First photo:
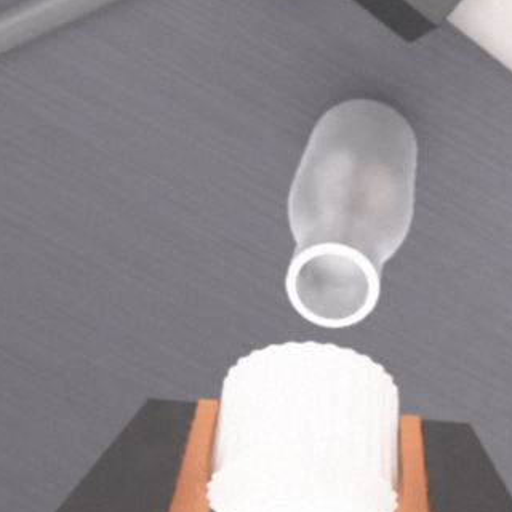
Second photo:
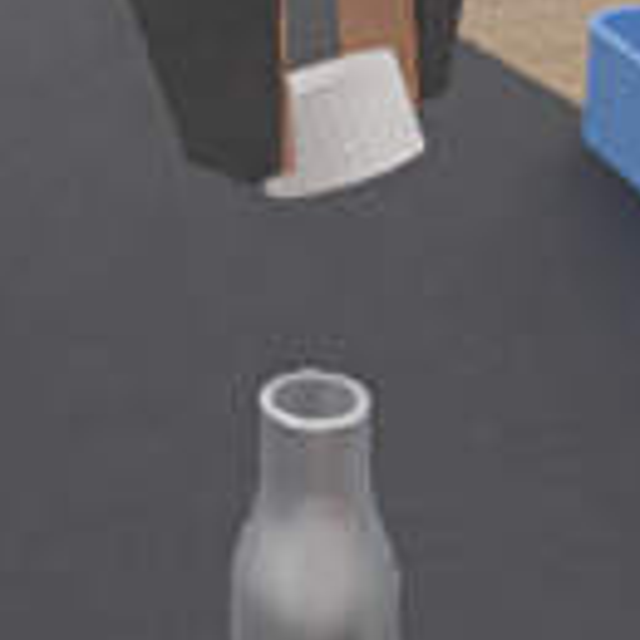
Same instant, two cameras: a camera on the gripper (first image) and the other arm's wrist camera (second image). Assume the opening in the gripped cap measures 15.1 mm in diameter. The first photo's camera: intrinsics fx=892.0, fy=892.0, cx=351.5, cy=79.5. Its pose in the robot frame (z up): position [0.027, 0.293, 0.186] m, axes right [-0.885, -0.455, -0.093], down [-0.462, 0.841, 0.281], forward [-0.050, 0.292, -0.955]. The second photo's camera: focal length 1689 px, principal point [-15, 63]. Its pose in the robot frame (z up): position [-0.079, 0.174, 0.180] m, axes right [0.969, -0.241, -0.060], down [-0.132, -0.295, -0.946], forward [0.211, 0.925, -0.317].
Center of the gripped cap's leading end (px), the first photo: [310, 395]
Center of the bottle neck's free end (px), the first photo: [332, 286]
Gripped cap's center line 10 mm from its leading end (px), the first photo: [303, 477]
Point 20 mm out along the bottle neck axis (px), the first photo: [315, 360]
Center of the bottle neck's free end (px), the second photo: [314, 397]
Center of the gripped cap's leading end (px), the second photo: [345, 168]
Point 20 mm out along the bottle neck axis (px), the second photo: [314, 265]
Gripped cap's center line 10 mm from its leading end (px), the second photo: [319, 94]
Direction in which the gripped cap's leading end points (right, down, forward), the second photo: [0.33, 0.94, 0.06]
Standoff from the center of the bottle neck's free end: 36.0 mm
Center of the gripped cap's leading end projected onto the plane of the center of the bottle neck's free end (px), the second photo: [343, 418]
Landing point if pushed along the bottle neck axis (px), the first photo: [342, 252]

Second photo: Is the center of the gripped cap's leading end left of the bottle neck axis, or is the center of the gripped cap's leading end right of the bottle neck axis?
Right

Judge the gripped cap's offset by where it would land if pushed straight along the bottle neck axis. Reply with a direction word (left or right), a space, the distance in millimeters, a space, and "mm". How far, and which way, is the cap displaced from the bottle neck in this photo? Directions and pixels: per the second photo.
right 3.8 mm

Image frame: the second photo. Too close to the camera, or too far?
Too close.

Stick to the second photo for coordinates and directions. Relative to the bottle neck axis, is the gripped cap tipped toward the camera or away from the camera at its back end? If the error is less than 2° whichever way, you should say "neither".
Away

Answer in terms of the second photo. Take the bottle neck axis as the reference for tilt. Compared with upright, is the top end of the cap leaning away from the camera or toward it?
away
